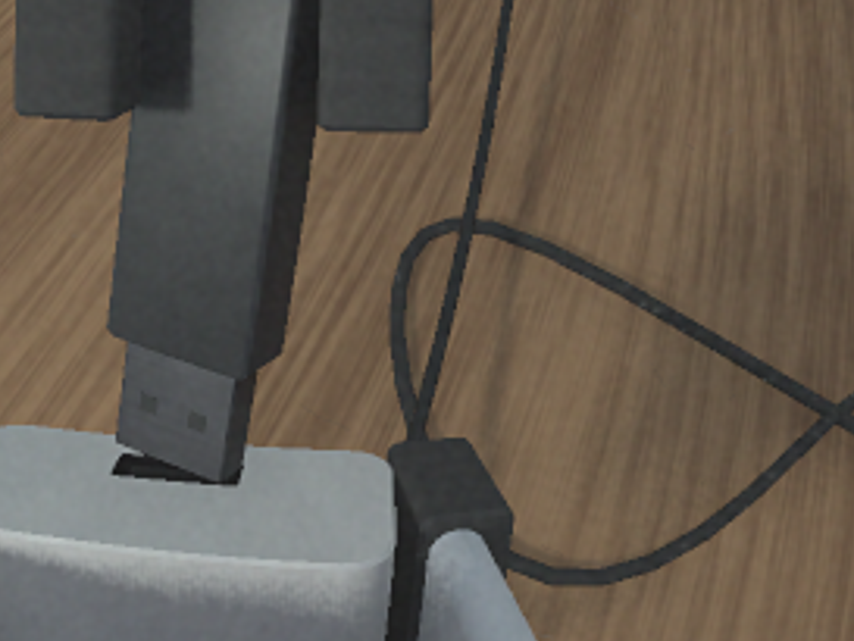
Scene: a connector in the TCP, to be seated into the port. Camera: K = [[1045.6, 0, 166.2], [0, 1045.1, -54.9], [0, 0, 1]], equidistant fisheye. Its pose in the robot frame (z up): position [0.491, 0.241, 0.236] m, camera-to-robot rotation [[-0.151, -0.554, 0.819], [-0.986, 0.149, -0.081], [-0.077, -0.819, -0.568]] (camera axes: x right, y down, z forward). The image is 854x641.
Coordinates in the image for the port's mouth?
(177, 469)

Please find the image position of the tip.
(177, 455)

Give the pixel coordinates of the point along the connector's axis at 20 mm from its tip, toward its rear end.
(204, 267)

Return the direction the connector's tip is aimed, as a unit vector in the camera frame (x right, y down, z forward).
[-0.12, 0.99, 0.02]

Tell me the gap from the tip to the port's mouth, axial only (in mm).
2

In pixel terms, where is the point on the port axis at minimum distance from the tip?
(177, 456)

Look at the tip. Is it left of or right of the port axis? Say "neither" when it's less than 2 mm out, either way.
neither

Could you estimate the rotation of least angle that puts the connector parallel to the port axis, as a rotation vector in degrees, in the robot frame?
[-5, 2, 4]

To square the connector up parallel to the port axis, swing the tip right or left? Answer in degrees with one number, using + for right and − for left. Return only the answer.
+7

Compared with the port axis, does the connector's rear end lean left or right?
Right

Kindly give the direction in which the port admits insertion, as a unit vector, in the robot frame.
[-0.56, 0.15, -0.82]

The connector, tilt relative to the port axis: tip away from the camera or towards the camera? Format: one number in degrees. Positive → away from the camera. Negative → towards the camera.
+2

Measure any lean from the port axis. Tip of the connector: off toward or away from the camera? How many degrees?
Away, 2°

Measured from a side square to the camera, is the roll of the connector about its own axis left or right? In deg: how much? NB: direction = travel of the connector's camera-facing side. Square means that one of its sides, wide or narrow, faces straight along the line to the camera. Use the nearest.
28 degrees left

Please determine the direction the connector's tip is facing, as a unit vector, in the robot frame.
[-0.51, 0.26, -0.82]

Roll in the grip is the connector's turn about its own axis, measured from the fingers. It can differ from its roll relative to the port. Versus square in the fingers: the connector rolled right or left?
Left

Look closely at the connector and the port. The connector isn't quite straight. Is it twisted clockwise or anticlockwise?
clockwise

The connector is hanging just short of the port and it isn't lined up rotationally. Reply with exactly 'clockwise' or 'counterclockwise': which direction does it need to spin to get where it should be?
counterclockwise

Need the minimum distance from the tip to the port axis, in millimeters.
0
